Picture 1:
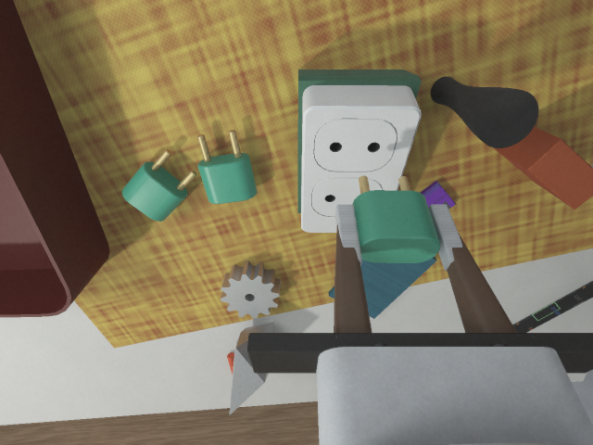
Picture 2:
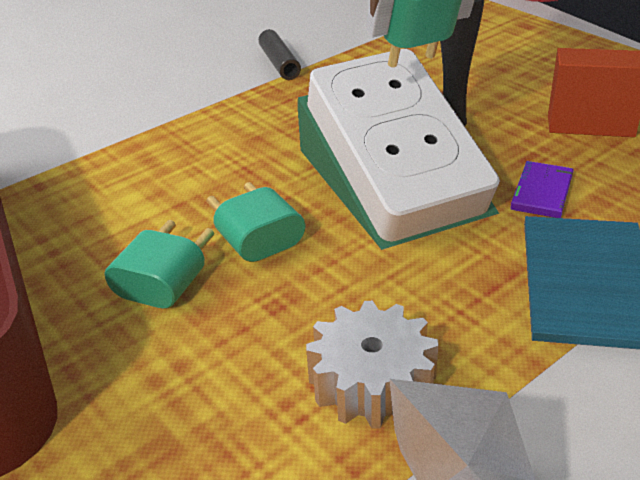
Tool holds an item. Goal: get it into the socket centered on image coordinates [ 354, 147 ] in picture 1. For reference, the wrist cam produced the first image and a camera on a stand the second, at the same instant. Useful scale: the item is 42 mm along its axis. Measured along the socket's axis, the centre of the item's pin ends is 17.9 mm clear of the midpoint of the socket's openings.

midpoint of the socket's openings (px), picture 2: (376, 88)
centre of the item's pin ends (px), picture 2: (411, 60)
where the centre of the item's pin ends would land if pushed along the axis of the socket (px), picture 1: (377, 154)
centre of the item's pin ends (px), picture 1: (383, 178)
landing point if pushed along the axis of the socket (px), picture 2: (404, 89)
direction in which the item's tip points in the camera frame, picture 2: [-0.08, 0.57, 0.82]

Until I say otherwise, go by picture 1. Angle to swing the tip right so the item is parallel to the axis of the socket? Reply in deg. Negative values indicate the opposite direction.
-1
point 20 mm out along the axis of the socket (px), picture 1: (359, 174)

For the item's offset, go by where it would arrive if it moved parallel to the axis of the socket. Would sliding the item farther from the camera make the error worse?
Yes
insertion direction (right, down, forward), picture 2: [-0.08, 0.57, 0.82]
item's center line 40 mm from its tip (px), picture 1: (397, 246)

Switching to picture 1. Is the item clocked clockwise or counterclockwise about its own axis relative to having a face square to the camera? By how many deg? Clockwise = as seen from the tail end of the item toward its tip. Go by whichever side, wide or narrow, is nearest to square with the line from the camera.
clockwise, 20°
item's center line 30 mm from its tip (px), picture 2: (423, 5)
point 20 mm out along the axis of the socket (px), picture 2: (383, 55)
